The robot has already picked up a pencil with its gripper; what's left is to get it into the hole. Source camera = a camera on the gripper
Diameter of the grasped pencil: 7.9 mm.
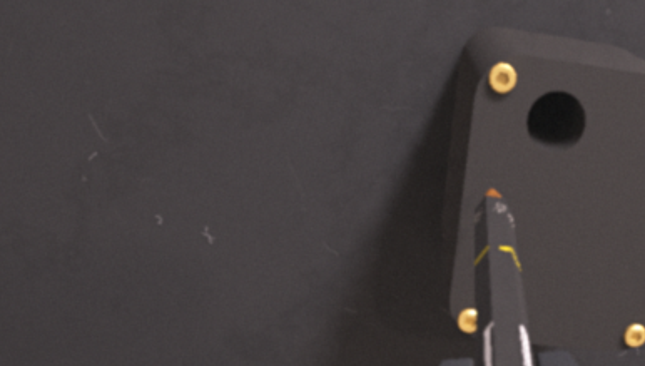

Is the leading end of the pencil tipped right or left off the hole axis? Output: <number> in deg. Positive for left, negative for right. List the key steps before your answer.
Leading end at (491, 188)
50 mm back along its center line: (497, 270)
If it were straight, that would be at (516, 269)
The difference has a component of 18.8 px left
At about 5.81 px/mm, that's 18.8 / 5.81 = 3.2 mm
Its back end leans asin(3.2 / 50) = 4° that way, so its leading end points right
Answer: -4
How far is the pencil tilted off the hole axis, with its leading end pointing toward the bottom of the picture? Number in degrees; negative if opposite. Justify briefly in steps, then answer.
Leading end at (491, 188)
50 mm back along its center line: (497, 270)
If it were straight, that would be at (516, 269)
The difference has a component of 0.1 px toward the bottom of the picture
At about 5.47 px/mm, that's 0.1 / 5.47 = 0.0 mm
Its back end leans asin(0.0 / 50) = 0° that way
Answer: 0
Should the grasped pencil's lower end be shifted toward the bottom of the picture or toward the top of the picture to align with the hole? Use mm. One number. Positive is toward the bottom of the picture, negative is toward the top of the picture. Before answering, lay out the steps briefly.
Leading end at (491, 188), hole at (556, 122)
Gap along the axis ≈ 8.6 mm
Pushed straight in, it lands at (488, 178)
Its miss has a component of 54.7 px toward the bottom of the picture
Scale that way ≈ 4.31 px/mm
Offset = 54.7 / 4.31 = 12.7 mm
Answer: -12.7
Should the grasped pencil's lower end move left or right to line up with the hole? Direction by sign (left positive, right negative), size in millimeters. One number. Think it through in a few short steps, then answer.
Leading end at (491, 188), hole at (556, 122)
Gap along the axis ≈ 8.6 mm
Pushed straight in, it lands at (488, 178)
Its miss has a component of 68.5 px left
Scale that way ≈ 4.25 px/mm
Offset = 68.5 / 4.25 = 16.1 mm
Answer: -16.1
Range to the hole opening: 19.1 cm
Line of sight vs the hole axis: 15°
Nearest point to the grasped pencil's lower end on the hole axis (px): (562, 129)
